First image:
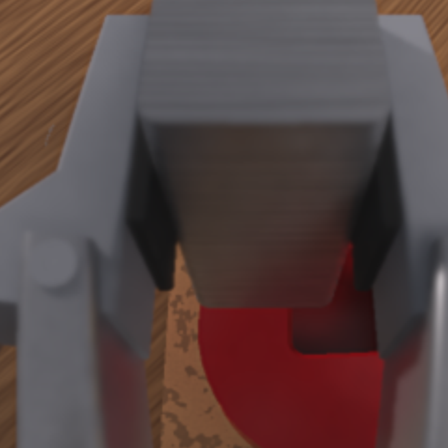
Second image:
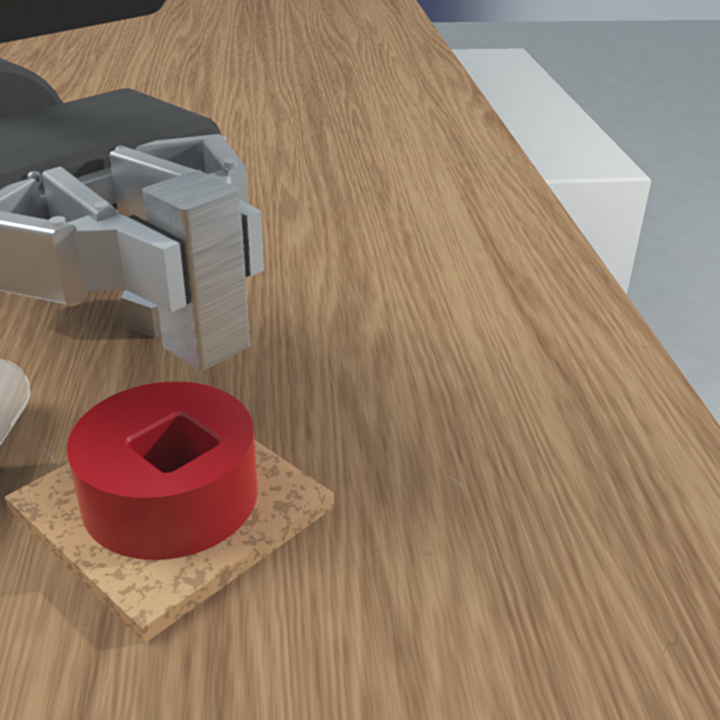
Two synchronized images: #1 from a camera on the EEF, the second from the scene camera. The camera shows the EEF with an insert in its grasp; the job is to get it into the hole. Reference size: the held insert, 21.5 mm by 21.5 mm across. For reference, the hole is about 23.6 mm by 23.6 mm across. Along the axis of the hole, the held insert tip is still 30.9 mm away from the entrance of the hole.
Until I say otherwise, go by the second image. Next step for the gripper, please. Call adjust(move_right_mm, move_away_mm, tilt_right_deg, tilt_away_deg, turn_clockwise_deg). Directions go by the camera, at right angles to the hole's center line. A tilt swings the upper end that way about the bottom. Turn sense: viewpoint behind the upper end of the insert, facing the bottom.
adjust(-14.6, -9.6, 0, 0, 0)

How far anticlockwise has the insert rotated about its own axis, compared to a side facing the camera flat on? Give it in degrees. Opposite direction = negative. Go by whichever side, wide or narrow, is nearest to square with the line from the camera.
36
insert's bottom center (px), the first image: x=264, y=246
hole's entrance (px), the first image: x=348, y=298
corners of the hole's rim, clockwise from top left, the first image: x=290, y=247, x=399, y=244, x=409, y=348, x=292, y=354
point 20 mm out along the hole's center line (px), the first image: x=361, y=266
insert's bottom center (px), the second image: x=206, y=345
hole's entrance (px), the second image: x=173, y=441
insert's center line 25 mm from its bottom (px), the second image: x=200, y=279
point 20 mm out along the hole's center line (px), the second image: x=167, y=393
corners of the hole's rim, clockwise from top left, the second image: x=124, y=441, x=180, y=411, x=222, y=440, x=166, y=473
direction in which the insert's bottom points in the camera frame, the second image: [-0.02, 0.83, 0.56]
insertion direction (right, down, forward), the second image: [-0.02, 0.83, 0.56]
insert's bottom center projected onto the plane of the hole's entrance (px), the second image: x=213, y=418
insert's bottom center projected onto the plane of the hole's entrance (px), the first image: x=264, y=299
